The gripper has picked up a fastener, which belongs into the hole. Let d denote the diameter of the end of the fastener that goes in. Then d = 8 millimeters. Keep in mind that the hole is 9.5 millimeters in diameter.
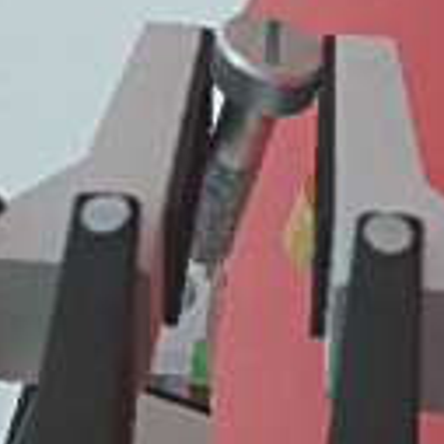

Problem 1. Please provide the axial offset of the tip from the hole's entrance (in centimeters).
1.3 cm
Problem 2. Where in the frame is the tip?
(203, 246)
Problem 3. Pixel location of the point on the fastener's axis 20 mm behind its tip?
(243, 128)
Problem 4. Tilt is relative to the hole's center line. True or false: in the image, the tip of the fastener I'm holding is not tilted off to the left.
False
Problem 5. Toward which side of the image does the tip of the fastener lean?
Left
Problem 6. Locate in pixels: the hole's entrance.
(164, 290)
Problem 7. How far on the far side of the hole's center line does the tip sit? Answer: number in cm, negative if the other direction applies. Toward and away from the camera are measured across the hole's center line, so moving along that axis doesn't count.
-0.5
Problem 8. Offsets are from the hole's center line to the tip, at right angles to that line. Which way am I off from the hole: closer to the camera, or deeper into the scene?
Closer to the camera.
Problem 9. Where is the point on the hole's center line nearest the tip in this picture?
(173, 216)
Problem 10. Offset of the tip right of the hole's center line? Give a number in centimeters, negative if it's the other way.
0.5
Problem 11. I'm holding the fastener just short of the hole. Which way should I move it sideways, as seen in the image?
Left.
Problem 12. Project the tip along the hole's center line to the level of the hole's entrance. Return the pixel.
(193, 322)
